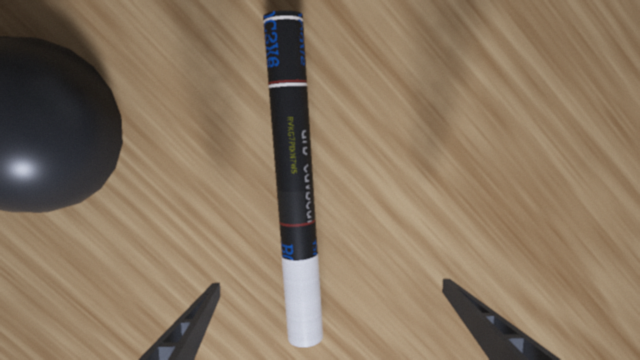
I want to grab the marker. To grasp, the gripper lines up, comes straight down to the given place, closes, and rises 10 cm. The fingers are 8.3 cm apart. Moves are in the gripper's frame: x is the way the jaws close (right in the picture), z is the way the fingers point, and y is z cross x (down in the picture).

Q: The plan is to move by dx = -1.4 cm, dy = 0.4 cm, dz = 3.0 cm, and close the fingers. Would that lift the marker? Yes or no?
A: Yes
